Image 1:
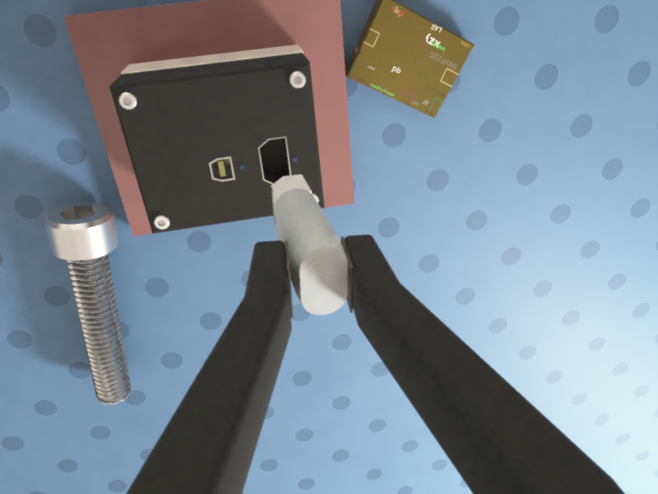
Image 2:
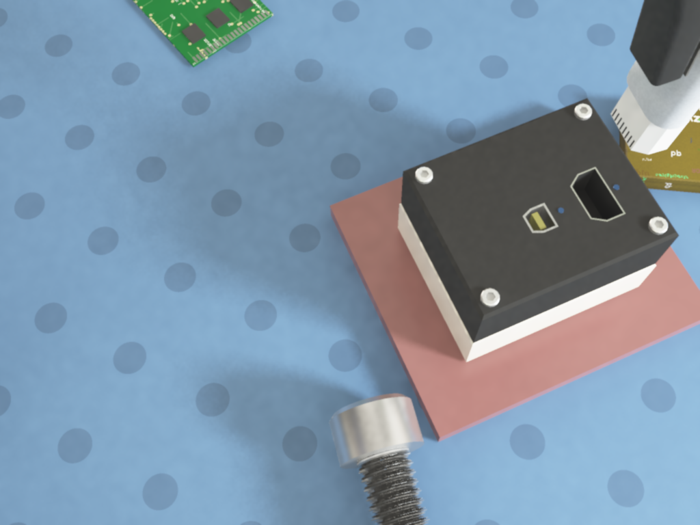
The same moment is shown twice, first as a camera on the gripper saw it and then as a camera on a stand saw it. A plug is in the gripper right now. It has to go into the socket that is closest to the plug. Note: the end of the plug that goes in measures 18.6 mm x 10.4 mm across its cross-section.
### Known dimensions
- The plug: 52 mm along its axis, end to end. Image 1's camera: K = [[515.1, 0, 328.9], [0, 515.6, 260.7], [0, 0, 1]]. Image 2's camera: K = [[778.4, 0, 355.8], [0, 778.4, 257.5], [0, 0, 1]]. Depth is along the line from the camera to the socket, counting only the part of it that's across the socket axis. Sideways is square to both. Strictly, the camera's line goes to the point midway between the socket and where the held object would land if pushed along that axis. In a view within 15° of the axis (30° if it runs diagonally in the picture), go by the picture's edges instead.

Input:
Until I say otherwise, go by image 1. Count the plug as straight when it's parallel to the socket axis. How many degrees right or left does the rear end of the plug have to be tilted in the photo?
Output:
5° left.
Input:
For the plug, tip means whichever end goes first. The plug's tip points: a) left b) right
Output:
a
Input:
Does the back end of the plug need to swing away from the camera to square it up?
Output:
No
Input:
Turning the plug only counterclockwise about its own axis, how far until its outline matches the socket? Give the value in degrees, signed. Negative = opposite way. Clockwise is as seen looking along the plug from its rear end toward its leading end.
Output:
4
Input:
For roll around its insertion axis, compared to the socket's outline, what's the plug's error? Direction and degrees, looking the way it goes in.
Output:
Clockwise 4°
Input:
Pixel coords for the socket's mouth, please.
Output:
(275, 162)
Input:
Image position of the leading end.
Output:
(287, 201)
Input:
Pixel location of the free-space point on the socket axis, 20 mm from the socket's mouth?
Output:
(278, 179)
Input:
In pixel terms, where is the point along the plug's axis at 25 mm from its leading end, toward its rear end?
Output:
(302, 234)
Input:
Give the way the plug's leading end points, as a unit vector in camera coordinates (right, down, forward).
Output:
[-0.25, -0.49, 0.83]
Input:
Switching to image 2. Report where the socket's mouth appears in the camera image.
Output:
(595, 196)
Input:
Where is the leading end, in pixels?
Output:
(635, 127)
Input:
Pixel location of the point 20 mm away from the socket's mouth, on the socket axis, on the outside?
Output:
(611, 167)
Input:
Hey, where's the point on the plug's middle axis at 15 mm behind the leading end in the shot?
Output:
(657, 97)
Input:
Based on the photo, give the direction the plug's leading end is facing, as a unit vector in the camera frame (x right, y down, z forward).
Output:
[-0.06, 0.41, 0.91]
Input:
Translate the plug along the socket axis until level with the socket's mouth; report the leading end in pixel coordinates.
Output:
(598, 194)
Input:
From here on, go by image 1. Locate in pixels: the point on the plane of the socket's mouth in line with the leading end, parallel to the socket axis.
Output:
(278, 161)
